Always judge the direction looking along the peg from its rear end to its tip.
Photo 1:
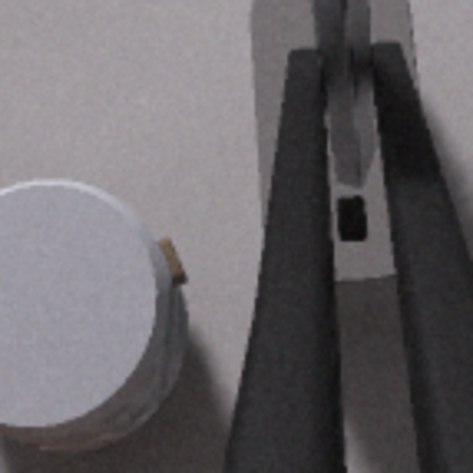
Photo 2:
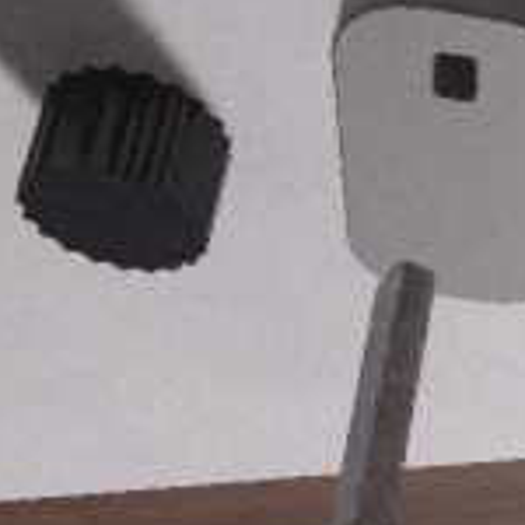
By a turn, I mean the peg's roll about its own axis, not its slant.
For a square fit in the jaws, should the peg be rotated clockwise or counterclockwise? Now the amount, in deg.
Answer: 23° counterclockwise
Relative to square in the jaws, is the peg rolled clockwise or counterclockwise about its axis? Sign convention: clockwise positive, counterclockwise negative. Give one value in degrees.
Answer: 23
